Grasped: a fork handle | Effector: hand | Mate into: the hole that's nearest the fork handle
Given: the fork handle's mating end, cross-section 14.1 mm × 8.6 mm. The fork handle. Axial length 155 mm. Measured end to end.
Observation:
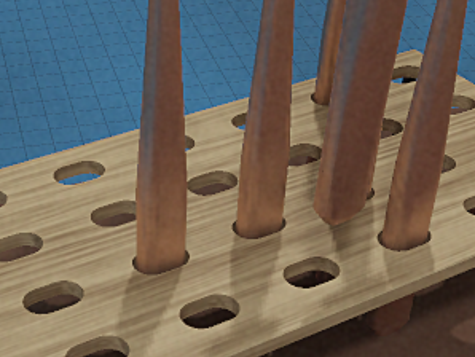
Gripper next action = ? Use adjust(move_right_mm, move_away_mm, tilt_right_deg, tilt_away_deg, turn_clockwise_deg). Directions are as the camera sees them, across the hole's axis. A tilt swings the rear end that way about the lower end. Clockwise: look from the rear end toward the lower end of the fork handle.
adjust(-4.5, 4.6, -2, 5, 0)
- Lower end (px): [337, 216]
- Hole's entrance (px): [311, 272]
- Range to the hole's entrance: 27.4 cm
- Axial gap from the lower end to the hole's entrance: 22.3 mm
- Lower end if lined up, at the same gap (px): [320, 203]
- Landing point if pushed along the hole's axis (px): [327, 285]
